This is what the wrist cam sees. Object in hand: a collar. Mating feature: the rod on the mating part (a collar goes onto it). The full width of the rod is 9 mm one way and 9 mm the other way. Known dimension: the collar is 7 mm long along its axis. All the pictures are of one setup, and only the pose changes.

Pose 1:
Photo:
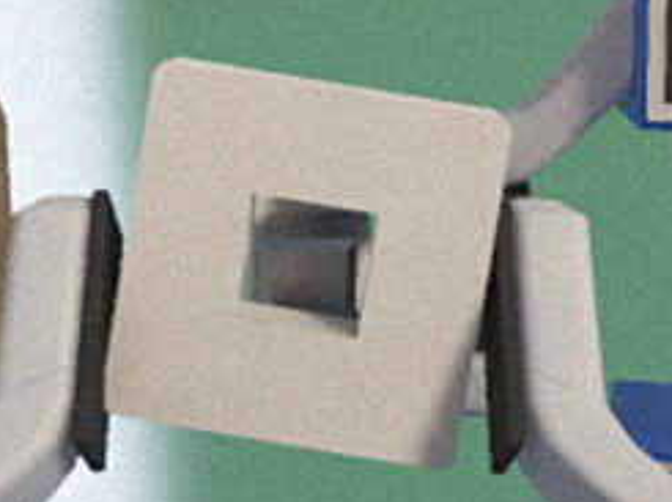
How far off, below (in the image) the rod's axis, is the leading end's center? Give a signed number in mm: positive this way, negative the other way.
-4.0

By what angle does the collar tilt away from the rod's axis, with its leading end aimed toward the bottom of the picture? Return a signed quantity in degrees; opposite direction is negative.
0
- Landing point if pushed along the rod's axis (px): (308, 245)

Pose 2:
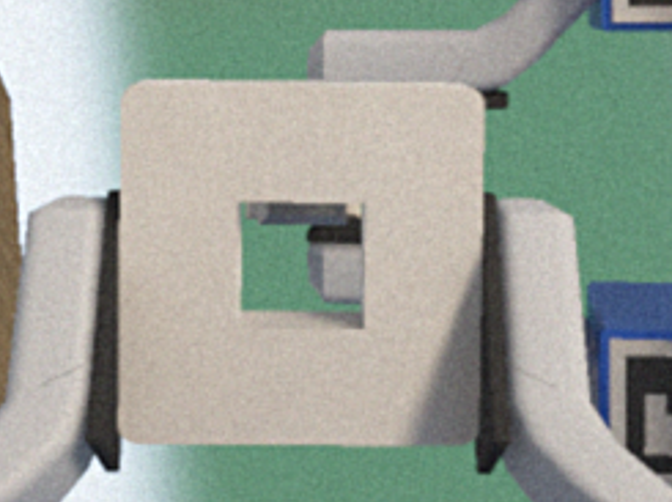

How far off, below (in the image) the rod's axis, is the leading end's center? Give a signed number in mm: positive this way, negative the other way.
4.6

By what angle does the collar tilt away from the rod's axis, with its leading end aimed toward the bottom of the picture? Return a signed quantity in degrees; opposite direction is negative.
0
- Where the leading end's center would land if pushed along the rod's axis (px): (301, 227)

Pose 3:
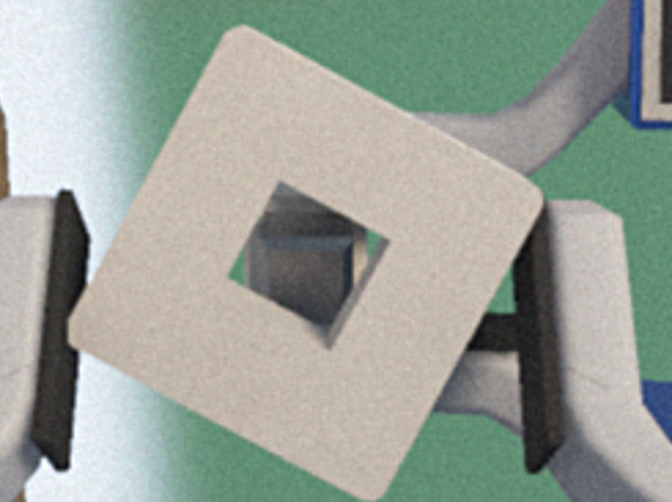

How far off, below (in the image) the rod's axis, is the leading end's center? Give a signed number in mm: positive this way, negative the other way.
-4.0

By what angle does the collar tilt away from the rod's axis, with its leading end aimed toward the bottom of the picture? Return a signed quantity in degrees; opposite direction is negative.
0
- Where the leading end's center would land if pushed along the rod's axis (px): (304, 243)

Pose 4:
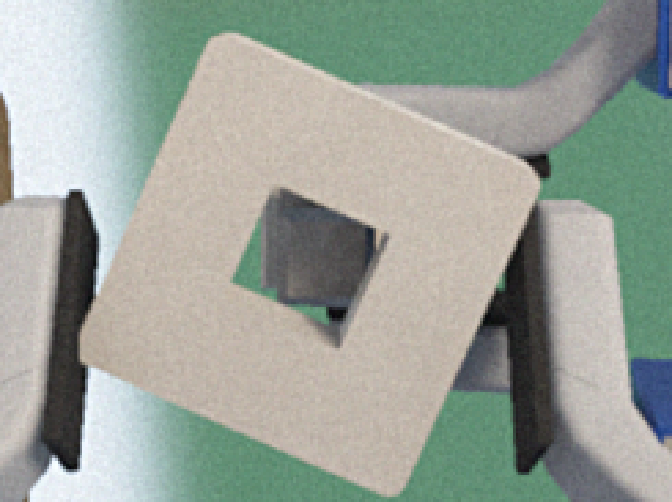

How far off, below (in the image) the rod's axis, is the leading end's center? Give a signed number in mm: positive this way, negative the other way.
-1.0

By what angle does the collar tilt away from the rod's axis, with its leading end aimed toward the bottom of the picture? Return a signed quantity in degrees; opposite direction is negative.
-1
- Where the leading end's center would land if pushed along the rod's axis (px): (309, 249)

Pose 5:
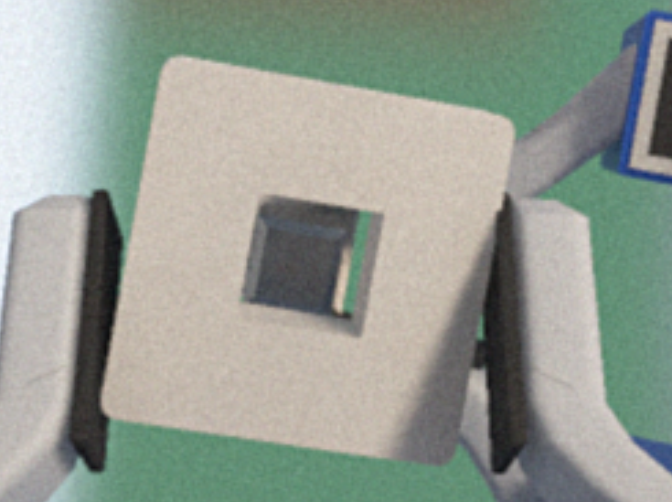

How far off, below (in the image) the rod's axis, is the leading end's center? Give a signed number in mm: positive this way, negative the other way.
-3.2

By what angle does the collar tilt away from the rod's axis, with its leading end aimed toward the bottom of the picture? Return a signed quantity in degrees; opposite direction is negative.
-3
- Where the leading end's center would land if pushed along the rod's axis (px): (302, 236)

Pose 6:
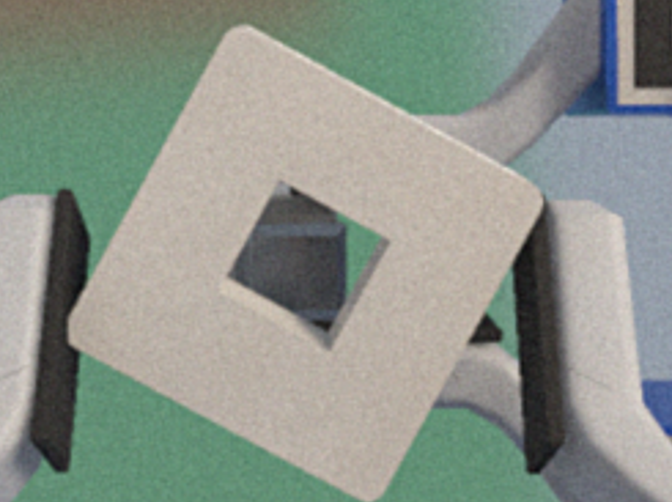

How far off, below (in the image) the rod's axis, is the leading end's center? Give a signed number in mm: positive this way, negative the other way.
-2.4

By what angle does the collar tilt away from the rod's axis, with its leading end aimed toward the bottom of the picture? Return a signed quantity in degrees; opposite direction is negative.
-5
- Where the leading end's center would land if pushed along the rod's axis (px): (297, 247)
